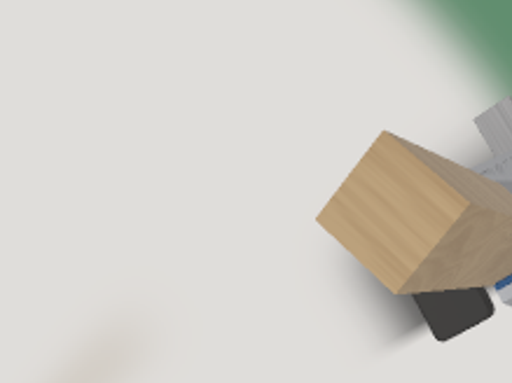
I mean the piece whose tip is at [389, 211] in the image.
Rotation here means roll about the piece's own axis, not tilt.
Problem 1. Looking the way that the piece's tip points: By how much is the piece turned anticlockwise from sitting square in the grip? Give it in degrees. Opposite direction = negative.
-20
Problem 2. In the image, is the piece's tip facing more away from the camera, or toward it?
Toward
